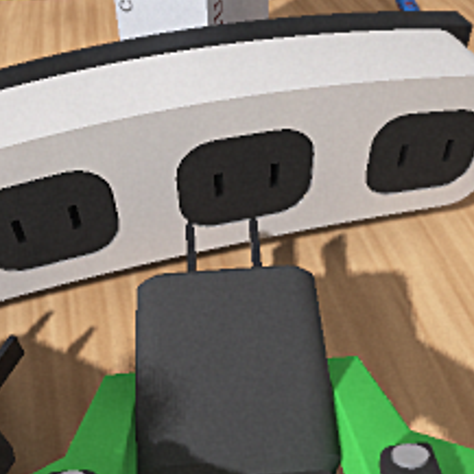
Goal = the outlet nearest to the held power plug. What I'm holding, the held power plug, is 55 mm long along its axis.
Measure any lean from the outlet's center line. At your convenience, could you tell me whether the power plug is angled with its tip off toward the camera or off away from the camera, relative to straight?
Toward
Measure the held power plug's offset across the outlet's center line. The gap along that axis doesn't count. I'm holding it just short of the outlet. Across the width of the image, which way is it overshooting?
To the left.
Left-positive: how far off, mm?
8.8 mm
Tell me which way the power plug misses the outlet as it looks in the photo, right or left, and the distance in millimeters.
Left, 8.8 millimeters
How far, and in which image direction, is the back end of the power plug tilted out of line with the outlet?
12.8° to the left
